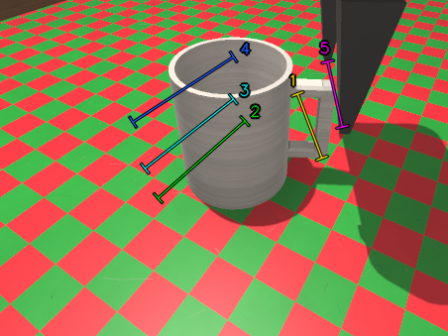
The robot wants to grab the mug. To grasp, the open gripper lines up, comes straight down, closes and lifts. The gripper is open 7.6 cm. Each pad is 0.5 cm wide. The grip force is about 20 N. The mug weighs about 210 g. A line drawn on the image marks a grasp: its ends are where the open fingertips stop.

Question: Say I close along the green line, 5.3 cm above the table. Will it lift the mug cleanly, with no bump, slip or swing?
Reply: Yes.
